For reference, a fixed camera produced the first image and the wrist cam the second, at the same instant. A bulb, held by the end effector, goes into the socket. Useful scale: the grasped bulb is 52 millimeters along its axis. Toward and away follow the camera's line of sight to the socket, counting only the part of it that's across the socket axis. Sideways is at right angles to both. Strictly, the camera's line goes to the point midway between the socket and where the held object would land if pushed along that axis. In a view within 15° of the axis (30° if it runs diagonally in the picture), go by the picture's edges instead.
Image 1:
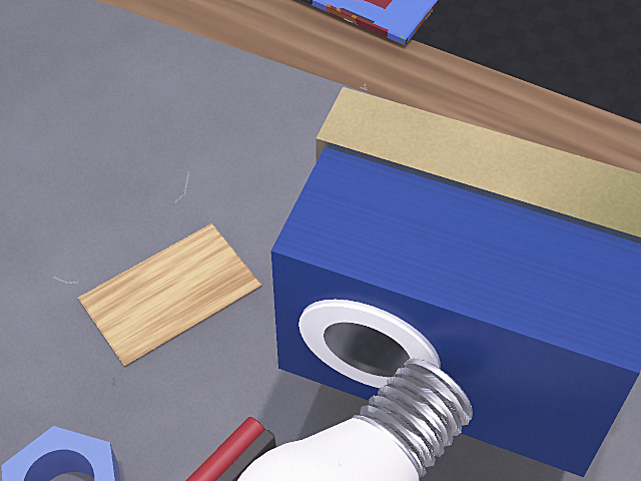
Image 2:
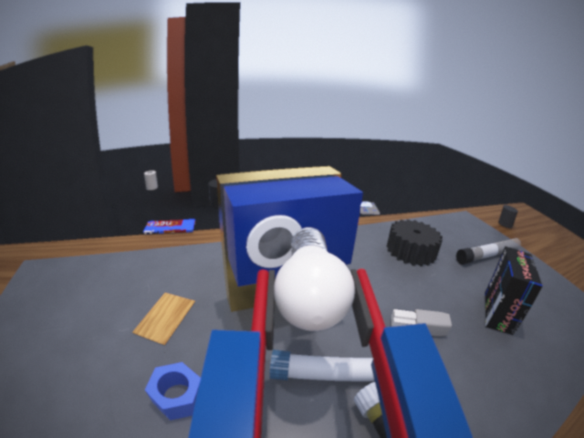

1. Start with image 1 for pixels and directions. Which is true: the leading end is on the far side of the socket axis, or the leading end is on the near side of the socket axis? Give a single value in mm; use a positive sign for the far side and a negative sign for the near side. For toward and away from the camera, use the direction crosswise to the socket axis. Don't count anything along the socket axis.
-2
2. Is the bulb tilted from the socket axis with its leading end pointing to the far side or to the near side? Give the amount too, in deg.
Near side, 4°
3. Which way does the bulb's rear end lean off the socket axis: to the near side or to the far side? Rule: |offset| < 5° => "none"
none
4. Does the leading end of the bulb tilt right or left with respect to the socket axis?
Right
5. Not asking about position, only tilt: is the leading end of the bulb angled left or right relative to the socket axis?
Right
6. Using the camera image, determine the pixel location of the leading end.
(439, 388)
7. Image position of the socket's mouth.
(366, 350)
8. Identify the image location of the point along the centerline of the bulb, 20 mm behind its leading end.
(372, 464)
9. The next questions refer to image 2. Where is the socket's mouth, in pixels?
(276, 243)
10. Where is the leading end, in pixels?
(307, 241)
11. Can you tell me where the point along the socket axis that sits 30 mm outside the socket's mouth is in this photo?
(299, 280)
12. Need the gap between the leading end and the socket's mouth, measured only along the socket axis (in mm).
3 mm
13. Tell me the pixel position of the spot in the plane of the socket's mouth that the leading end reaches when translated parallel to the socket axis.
(305, 238)
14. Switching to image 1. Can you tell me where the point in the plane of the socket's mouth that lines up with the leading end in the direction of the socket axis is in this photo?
(443, 376)
